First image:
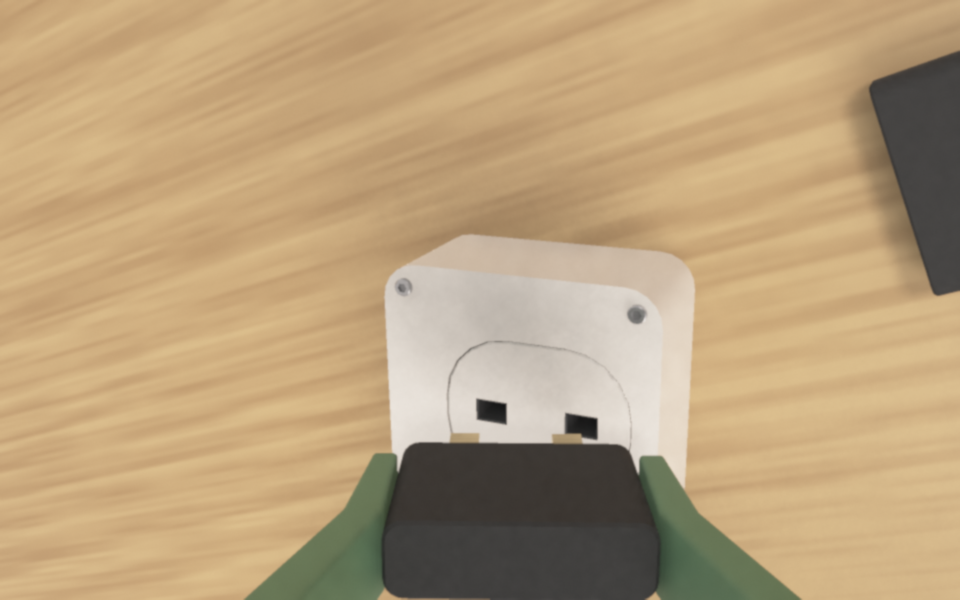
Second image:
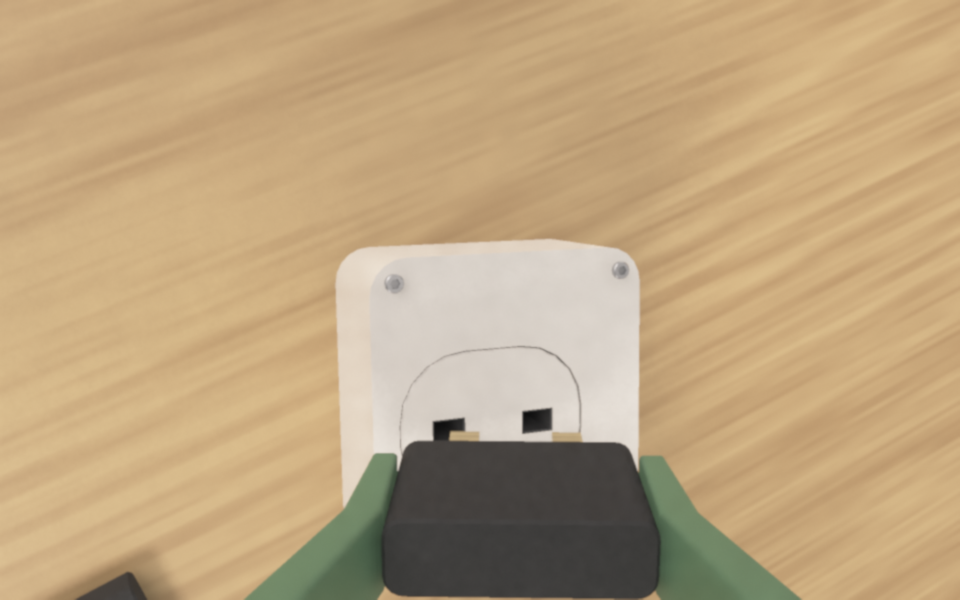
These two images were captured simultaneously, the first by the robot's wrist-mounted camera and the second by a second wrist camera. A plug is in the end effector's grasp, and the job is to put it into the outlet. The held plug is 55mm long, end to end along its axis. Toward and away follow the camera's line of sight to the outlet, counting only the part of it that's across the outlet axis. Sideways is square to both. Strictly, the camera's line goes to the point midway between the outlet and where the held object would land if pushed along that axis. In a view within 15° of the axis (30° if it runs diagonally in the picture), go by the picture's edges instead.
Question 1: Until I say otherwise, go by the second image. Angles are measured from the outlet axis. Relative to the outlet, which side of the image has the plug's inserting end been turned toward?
Right
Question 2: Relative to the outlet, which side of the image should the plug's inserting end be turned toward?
Left
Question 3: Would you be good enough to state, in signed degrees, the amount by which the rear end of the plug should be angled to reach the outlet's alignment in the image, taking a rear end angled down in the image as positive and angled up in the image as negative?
-5°
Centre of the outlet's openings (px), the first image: (535, 418)
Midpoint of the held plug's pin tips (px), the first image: (515, 441)
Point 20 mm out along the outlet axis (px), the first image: (501, 455)
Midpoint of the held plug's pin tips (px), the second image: (515, 439)
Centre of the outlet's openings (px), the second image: (494, 425)
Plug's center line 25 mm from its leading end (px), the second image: (517, 486)
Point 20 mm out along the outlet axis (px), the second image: (530, 448)
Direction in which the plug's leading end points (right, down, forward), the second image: [0.02, -0.22, 0.97]
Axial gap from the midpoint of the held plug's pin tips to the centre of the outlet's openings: 12.5 mm
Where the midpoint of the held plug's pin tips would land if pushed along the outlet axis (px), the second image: (493, 425)
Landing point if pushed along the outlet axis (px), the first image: (535, 418)
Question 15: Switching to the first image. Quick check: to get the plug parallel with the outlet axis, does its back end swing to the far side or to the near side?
Far side
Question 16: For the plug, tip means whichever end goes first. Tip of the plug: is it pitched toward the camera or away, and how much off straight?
Away, 18°
